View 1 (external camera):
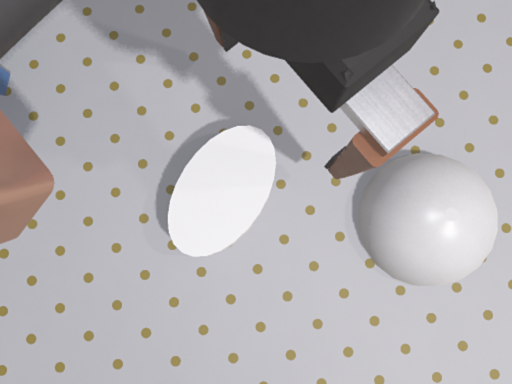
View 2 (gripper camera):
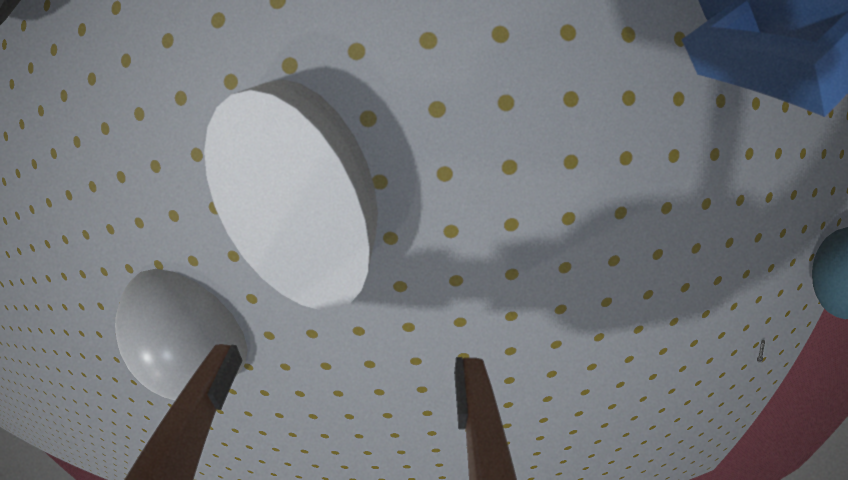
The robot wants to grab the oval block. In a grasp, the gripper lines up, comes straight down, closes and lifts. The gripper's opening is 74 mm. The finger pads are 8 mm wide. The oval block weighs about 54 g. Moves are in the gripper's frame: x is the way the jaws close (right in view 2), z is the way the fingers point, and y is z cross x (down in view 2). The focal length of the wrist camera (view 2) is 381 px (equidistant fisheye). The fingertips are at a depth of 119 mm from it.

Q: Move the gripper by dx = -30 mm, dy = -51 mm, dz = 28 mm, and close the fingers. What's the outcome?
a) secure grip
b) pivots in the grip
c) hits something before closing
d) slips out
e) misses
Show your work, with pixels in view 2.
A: Open fingertips: (168, 186) and (362, 181)
Their height above the table: 6 mm
Way in: a finger hits the oval block at (355, 215).
Answer: c

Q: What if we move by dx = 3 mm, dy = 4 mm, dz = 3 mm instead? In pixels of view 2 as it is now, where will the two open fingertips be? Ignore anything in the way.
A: (251, 354) and (461, 365)

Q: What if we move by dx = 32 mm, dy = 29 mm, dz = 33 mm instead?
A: (349, 348) and (516, 349)
